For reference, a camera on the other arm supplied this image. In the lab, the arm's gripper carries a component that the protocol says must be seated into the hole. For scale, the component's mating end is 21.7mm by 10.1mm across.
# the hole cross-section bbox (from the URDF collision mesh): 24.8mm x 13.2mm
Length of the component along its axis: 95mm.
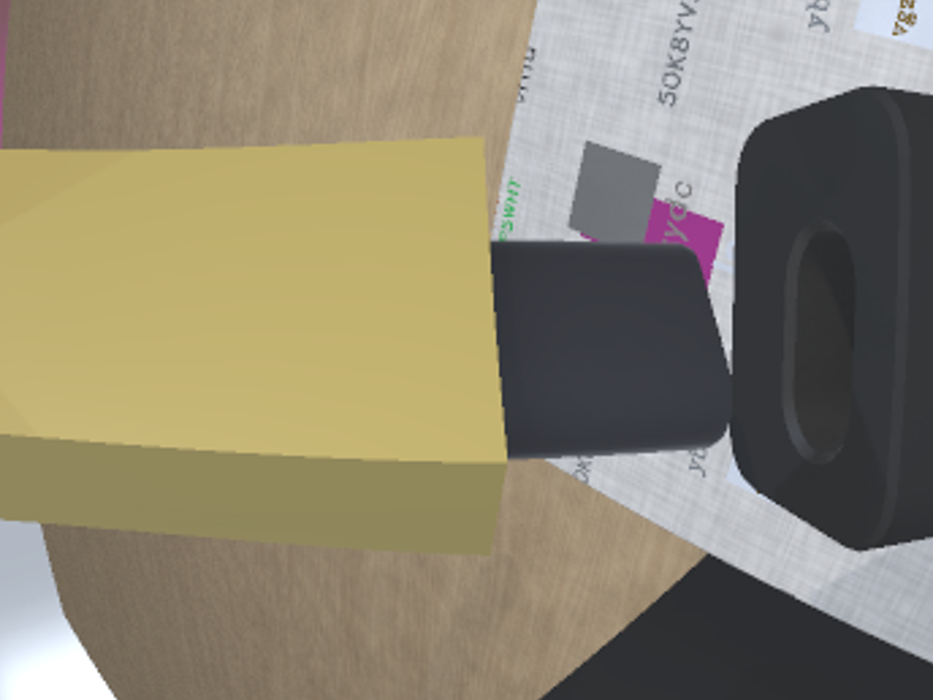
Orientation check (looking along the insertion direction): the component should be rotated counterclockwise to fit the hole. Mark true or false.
False

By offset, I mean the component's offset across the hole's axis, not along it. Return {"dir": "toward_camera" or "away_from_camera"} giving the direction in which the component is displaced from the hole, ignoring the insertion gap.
{"dir": "toward_camera"}
